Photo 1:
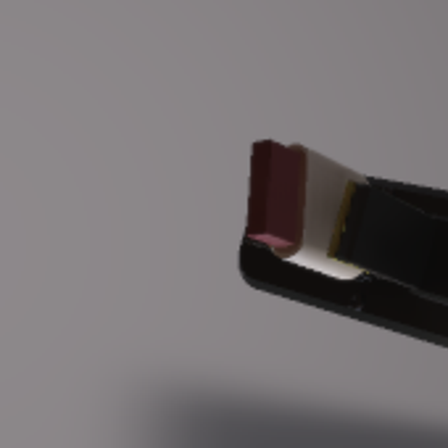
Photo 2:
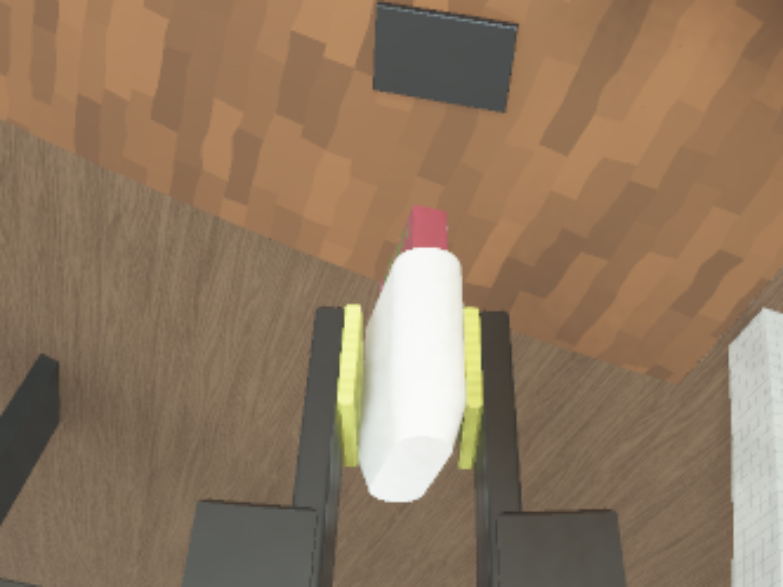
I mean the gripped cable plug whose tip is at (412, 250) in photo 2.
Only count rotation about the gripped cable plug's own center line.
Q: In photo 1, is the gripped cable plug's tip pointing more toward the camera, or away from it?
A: Toward
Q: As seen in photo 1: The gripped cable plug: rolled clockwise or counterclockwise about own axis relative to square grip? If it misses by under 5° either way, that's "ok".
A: Counterclockwise
